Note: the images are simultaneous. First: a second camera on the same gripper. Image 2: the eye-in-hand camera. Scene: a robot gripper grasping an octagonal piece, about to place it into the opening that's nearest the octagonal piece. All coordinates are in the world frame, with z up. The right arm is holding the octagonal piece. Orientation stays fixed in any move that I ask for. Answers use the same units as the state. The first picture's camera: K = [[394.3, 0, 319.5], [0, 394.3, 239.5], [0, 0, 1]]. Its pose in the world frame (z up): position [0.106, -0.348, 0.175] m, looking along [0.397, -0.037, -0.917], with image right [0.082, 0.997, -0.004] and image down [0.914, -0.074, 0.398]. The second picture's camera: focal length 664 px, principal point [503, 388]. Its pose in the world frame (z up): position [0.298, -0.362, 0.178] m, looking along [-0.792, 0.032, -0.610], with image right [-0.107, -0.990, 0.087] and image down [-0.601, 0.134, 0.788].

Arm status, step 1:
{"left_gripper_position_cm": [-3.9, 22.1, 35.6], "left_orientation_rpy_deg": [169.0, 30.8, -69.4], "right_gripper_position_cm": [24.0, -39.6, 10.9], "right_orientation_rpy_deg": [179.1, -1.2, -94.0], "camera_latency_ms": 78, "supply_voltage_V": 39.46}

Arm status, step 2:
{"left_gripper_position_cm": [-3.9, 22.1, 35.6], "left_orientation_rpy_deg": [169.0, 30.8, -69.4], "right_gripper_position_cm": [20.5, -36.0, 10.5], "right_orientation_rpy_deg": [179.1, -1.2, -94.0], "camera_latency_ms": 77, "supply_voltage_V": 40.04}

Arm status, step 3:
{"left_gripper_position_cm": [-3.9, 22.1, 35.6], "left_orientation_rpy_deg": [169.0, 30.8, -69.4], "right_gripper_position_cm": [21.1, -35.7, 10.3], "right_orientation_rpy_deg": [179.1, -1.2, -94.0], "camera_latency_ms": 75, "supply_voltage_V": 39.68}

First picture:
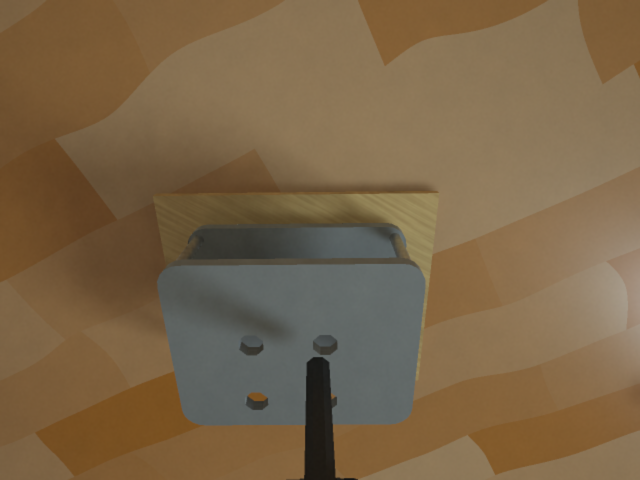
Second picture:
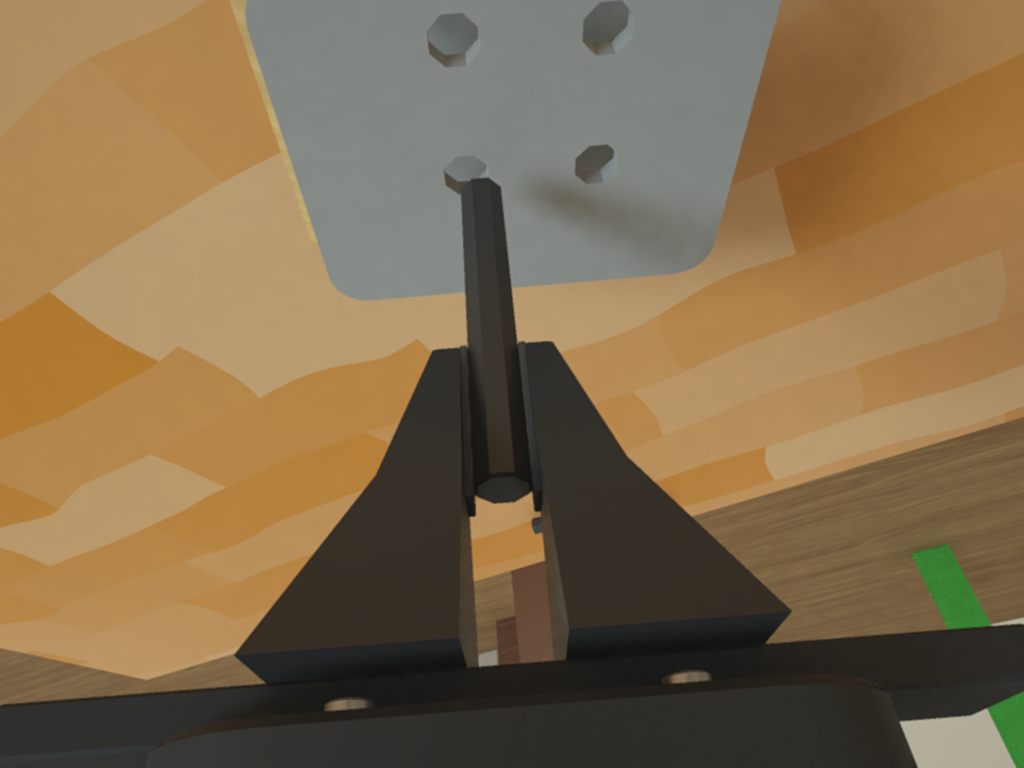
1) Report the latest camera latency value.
75 ms

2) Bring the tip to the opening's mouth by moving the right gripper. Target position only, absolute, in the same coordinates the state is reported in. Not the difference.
[20.9, -35.4, 9.3]

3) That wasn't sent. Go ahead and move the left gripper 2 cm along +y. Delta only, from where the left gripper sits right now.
[0.0, 2.0, 0.0]

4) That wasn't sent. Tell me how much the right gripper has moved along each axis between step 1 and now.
[-2.9, 3.9, -0.6]
